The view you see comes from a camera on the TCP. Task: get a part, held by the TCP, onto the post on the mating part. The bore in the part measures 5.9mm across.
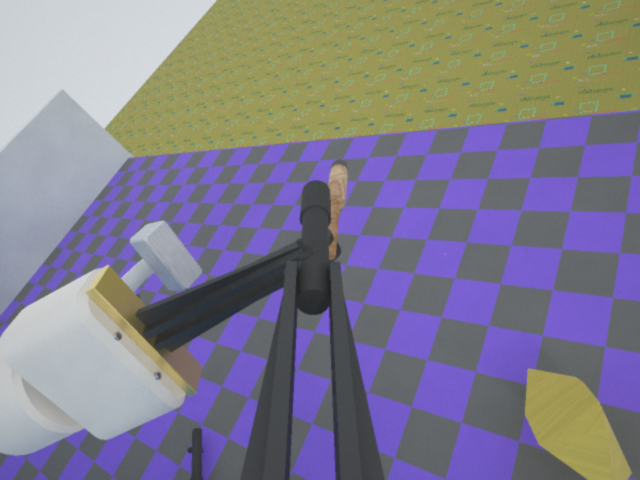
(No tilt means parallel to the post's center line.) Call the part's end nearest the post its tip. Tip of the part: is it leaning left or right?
Left.
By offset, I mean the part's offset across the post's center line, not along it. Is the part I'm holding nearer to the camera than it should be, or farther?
It's nearer than it should be.
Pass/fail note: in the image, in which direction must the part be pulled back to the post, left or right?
Right
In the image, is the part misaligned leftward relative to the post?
Yes
